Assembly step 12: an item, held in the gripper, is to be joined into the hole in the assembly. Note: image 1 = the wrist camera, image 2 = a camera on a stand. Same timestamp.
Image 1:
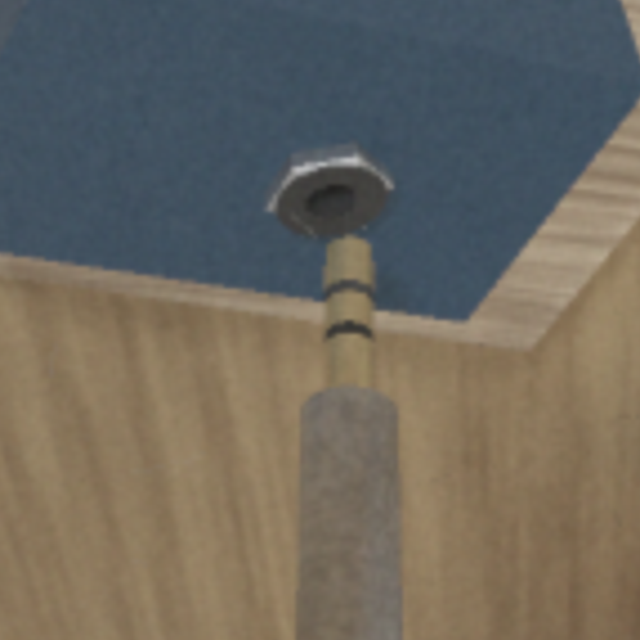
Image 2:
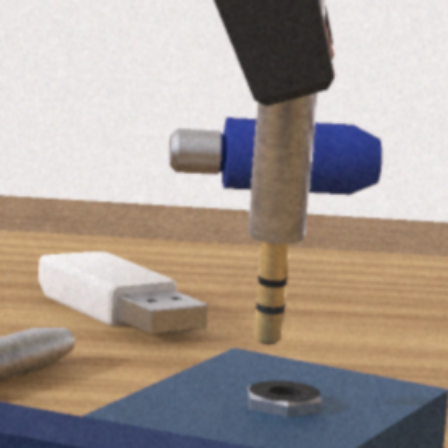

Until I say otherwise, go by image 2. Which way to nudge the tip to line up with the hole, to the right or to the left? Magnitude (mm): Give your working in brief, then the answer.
Tip at (267, 340), hole at (284, 391)
Gap along the axis ≈ 6.2 mm
Pushed straight in, it lands at (264, 388)
Its miss has a component of 20.6 px to the left
Scale that way ≈ 8.12 px/mm
Offset = 20.6 / 8.12 = 2.5 mm
Answer: 2.5 mm right
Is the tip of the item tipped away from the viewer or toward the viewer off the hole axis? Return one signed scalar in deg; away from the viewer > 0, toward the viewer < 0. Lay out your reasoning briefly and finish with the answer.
If it were straight, the item would be seen about 75° from end-on
It's seen about 66° from end-on
Its rear end leans 75 - 66 = 9° toward the viewer, so its tip points away from the viewer
Answer: 9
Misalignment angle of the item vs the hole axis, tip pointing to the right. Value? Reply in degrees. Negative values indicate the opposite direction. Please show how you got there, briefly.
Tip at (267, 340)
30 mm back along its center line: (287, 105)
If it were straight, that would be at (284, 96)
The difference has a component of 3.2 px to the right
At about 8.52 px/mm, that's 3.2 / 8.52 = 0.4 mm
Its rear end leans asin(0.4 / 30) = 1° that way, so its tip points to the left
Answer: -1
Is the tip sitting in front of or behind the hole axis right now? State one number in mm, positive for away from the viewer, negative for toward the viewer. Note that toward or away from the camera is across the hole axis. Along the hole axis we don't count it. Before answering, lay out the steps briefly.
Image 2: tip at (267, 340), hole at (284, 391)
Image 1: tip at (349, 245), hole at (331, 201)
Let g be the gap along the axis, d the offset away from image 2's camera, and s the offset to the right in image 2
s ≈ -2.5 mm
In image 2 it looks 6.0 mm out along the axis: 0.96 g + 0.28 d = 6.0
In image 1 it looks 0.7 mm across the axis (right is positive): 0.99 d - 0.13 s = 0.7
Solving: g = 6.1 mm, d = 0.4 mm
Answer: 0.4
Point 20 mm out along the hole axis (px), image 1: (374, 428)
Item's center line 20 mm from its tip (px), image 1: (349, 492)
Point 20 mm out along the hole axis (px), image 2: (296, 232)
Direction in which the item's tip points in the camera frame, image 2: [-0.10, 0.91, 0.40]
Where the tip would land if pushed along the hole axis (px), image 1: (336, 179)
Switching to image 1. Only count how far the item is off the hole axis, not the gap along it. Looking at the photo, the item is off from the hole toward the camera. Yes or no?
Yes
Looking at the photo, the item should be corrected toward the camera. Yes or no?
No
